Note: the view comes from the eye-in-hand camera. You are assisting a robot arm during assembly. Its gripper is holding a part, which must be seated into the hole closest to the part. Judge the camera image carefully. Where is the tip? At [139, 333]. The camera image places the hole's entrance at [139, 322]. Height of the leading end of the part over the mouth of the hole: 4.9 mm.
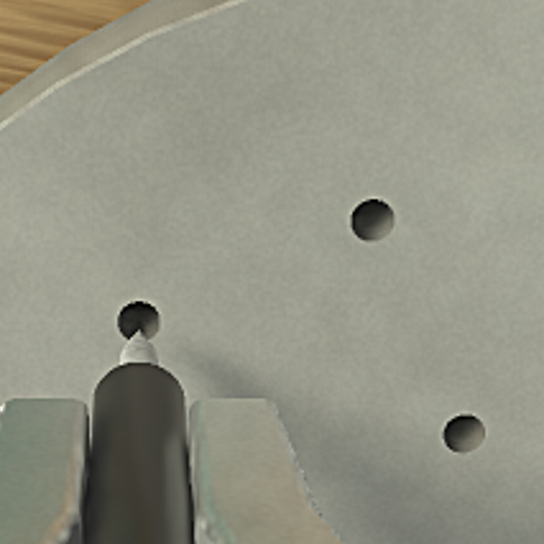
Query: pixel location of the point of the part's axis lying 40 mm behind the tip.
[138, 497]
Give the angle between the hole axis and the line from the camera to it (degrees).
21°
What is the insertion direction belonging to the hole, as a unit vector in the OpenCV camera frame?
[0.00, -0.29, 0.96]
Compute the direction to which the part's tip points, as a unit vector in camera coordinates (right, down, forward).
[-0.01, -0.35, 0.94]
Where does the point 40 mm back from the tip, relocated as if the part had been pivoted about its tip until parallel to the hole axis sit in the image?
[137, 475]
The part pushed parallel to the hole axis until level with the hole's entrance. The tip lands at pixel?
[139, 320]
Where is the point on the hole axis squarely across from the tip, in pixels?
[139, 335]
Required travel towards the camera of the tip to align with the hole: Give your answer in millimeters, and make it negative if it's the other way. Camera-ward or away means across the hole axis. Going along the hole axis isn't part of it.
0
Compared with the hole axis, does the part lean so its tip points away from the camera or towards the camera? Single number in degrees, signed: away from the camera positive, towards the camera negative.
-4
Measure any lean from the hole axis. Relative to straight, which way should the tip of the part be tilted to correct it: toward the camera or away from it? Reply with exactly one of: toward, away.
away
